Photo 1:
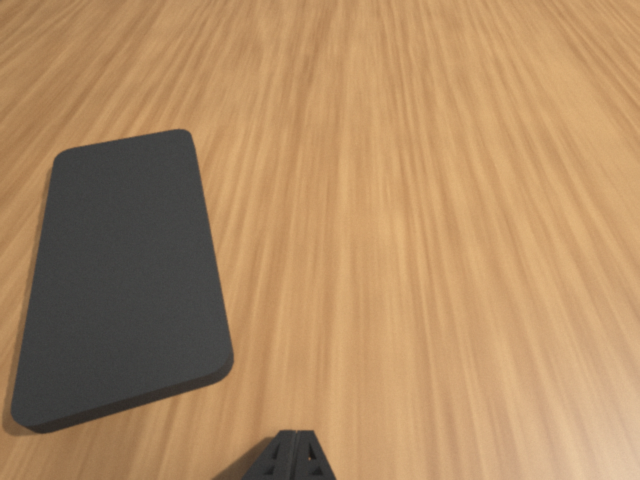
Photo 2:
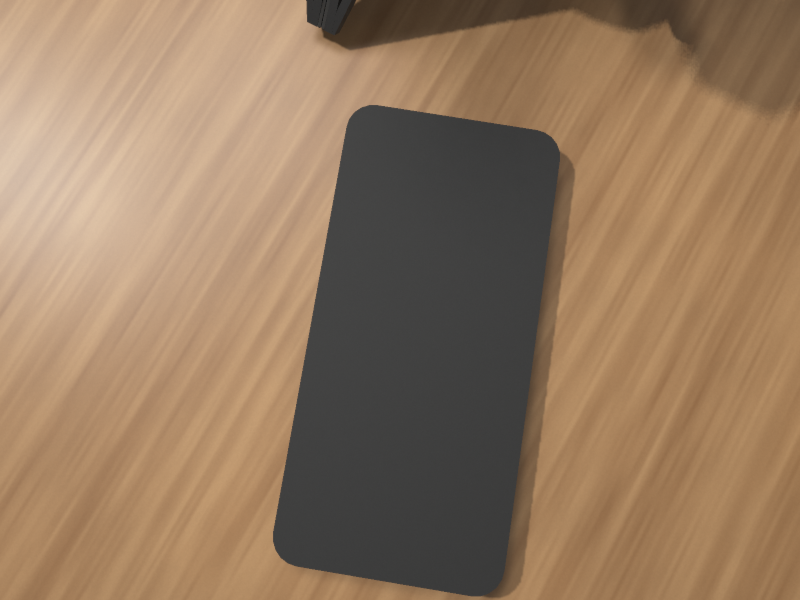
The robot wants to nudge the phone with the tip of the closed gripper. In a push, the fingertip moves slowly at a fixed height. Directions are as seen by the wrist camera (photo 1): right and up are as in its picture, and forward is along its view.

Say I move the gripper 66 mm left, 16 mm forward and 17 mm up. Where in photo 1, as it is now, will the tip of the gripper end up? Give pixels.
(123, 369)

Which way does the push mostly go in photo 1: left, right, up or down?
left

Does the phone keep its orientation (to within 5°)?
No.

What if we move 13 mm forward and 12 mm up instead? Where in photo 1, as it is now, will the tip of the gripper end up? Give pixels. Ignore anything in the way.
(298, 387)
